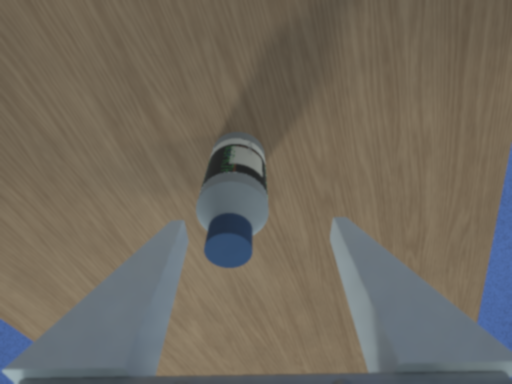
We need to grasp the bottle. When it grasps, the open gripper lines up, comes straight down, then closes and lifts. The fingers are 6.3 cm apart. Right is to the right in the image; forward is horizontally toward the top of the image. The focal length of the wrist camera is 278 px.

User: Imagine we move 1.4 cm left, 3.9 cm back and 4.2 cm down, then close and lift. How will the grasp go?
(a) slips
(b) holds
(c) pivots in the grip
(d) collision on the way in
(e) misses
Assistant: b

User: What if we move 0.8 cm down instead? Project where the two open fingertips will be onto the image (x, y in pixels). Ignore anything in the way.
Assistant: (189, 219) and (327, 216)

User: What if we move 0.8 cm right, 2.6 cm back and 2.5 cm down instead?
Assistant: (216, 236) and (328, 234)

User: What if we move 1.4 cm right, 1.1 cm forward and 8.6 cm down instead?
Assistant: (231, 132) and (325, 130)
